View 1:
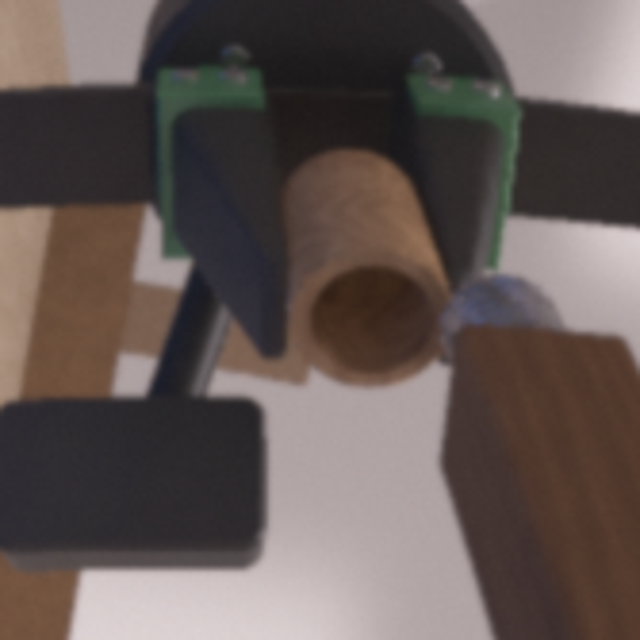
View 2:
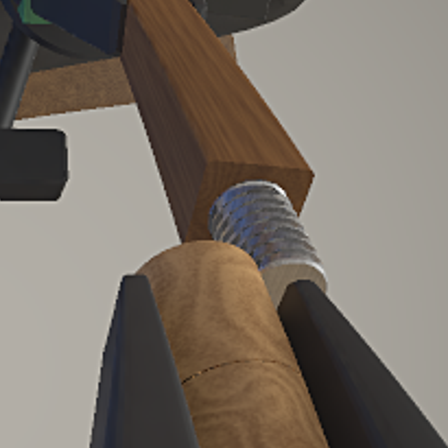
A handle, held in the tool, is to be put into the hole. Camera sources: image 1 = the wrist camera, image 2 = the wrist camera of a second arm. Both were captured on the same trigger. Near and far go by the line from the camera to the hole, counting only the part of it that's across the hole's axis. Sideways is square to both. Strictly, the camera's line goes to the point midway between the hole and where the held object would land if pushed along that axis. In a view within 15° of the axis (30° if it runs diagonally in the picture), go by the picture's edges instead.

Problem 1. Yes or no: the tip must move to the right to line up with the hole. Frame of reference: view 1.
no
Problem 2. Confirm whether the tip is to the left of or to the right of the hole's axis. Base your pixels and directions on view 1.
right
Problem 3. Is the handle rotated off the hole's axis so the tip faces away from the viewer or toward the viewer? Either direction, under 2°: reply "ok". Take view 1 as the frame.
ok
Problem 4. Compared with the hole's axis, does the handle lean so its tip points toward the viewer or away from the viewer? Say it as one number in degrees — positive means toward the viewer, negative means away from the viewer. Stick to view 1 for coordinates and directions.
1
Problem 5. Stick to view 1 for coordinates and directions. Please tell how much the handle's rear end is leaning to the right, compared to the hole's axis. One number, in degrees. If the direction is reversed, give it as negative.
1
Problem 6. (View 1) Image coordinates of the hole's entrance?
(372, 320)
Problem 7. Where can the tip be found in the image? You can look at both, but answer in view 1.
(498, 323)
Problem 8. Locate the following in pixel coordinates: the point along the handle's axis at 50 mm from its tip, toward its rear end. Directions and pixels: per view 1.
(587, 546)
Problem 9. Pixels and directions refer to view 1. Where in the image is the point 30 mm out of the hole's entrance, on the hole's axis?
(396, 437)
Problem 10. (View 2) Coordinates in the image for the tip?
(284, 297)
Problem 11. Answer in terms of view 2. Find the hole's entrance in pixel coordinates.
(192, 293)
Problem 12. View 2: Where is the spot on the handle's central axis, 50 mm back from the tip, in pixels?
(207, 127)
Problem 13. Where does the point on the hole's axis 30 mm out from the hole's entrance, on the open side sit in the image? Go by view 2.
(149, 177)
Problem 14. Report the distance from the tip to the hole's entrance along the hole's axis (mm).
0.9 mm
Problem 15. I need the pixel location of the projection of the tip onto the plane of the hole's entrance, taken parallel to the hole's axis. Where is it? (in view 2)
(286, 301)
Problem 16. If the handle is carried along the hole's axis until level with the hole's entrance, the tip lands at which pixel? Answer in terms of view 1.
(497, 320)
